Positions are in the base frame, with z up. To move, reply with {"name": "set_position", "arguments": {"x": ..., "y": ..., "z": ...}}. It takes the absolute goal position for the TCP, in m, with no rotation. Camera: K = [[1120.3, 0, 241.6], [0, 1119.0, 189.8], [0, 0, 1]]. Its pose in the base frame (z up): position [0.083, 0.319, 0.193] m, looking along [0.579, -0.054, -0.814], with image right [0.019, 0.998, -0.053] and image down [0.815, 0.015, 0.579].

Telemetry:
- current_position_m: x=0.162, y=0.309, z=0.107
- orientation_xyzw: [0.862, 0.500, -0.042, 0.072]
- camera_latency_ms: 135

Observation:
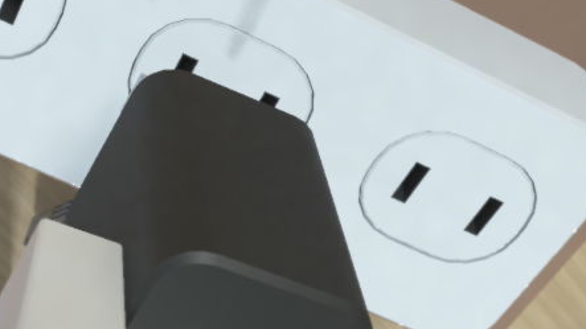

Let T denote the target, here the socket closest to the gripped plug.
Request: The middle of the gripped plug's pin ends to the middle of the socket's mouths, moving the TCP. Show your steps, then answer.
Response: Now at x=0.162, y=0.309, z=0.107
Move by x=0.002, y=0.005, z=-0.007
x: 0.162 + 0.002 = 0.164
y: 0.309 + 0.005 = 0.314
z: 0.107 - 0.007 = 0.100
=> {"name": "set_position", "arguments": {"x": 0.164, "y": 0.314, "z": 0.100}}
